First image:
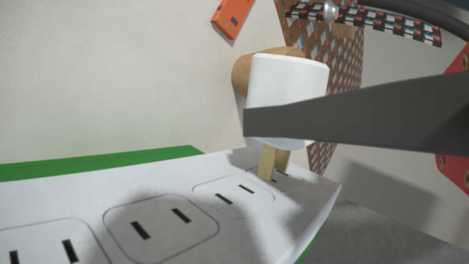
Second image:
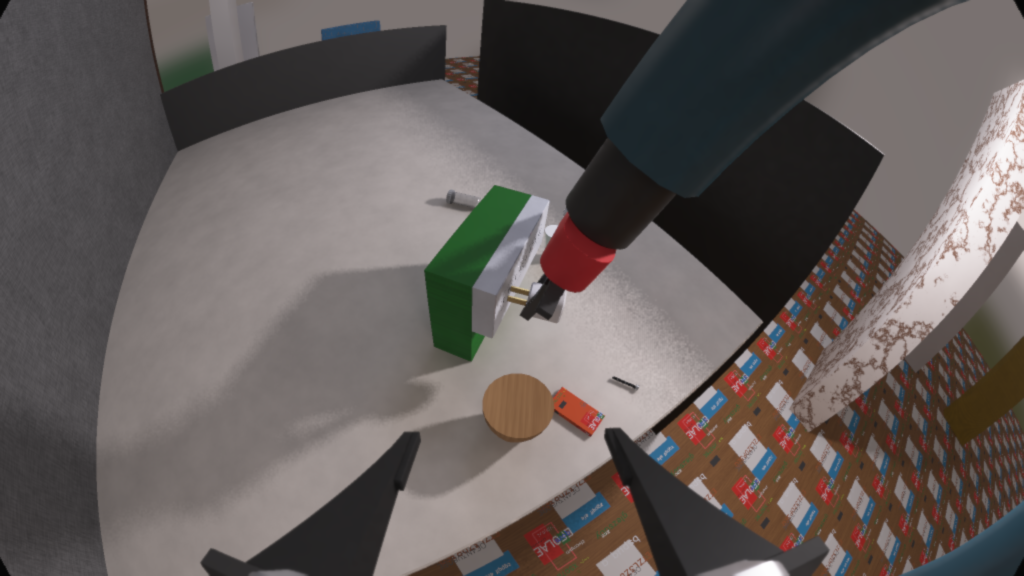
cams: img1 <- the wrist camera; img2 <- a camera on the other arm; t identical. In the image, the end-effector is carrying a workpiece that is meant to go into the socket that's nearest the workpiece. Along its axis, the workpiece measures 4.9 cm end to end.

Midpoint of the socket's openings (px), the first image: (276, 175)
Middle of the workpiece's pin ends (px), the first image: (272, 174)
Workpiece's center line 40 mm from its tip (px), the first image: (288, 82)
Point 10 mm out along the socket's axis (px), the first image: (282, 155)
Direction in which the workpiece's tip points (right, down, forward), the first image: [-0.11, 0.94, 0.31]
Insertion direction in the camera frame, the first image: [-0.23, 0.95, 0.23]
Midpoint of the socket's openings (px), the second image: (506, 295)
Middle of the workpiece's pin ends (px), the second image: (508, 293)
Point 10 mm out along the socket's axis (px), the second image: (516, 298)
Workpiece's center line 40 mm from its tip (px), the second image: (552, 304)
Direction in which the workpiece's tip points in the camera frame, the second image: [-0.97, -0.25, 0.05]
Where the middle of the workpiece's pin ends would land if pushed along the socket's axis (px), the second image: (507, 292)
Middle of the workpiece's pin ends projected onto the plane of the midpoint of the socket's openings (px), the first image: (271, 176)
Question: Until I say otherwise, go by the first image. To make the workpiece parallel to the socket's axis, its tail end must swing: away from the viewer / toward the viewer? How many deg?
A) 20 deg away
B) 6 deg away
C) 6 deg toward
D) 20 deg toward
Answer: B
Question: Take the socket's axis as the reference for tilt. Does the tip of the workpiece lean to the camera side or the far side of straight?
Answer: It leans to the far side, by 6°.
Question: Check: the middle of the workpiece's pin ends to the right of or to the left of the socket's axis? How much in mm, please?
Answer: Left, 1.8 mm
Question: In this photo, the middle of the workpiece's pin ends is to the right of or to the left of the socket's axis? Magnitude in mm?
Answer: Left, 1.8 mm
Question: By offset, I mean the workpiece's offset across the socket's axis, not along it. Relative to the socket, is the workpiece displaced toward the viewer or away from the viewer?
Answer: Toward the viewer
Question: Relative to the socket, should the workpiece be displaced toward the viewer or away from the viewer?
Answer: Away from the viewer
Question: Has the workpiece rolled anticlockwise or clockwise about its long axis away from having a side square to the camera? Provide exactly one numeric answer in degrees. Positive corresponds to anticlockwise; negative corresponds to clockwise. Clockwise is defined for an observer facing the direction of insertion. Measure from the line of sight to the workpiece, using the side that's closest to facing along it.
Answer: -27
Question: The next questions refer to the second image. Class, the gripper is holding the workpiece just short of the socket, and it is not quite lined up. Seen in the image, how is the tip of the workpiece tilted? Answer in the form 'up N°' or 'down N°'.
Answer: down 4°
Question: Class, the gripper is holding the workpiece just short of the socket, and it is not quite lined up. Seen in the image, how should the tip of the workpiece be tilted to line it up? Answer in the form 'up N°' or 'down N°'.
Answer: up 4°
